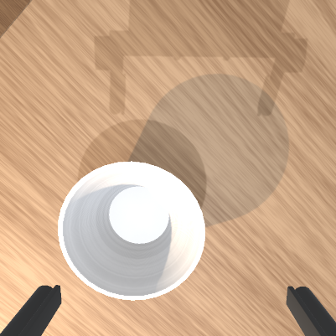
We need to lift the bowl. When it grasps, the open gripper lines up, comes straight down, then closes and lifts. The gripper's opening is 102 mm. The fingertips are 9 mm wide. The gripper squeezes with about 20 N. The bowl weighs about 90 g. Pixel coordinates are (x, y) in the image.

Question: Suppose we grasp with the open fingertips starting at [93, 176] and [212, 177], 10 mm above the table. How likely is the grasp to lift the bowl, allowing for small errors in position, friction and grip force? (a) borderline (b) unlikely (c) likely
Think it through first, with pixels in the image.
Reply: Way in: a finger hits the bowl at [76, 183].
Answer: b
